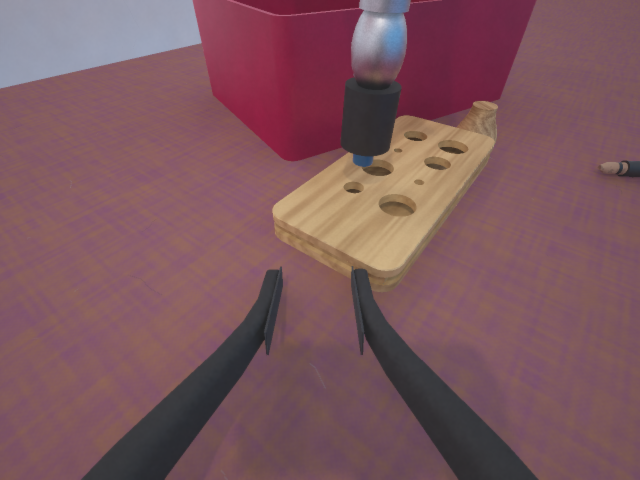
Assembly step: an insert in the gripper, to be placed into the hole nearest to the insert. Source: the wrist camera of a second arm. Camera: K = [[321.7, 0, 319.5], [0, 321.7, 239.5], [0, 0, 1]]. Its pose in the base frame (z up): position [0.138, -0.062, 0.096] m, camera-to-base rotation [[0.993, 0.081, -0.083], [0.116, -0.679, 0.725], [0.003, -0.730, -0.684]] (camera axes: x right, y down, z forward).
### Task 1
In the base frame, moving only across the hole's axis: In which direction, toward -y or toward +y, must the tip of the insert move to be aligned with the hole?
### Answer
-y
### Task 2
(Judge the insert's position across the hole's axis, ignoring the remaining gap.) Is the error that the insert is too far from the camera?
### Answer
Yes
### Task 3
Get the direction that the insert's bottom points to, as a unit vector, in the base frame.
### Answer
[-0.03, -0.01, -1.00]
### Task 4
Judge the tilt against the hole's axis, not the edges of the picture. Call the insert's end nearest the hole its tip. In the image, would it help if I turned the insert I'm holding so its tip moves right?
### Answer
Yes
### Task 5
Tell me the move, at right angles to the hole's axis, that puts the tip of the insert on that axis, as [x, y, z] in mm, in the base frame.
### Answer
[-2.8, -2.4, 0.0]
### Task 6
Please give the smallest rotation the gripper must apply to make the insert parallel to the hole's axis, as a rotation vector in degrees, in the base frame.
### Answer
[0, -2, 0]
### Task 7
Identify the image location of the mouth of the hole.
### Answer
(353, 187)
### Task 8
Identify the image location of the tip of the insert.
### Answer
(362, 161)
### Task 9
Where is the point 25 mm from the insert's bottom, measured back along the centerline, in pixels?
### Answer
(370, 103)
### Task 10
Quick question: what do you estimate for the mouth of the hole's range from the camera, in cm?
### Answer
15.1 cm
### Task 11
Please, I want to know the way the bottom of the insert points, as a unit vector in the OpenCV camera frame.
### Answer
[-0.03, 0.73, 0.68]
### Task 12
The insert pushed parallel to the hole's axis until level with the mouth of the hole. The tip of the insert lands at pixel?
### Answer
(360, 184)
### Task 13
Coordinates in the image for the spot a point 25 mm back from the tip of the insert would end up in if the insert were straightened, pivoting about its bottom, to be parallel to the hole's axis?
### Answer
(368, 103)
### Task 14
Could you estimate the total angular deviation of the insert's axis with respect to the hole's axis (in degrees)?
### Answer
2
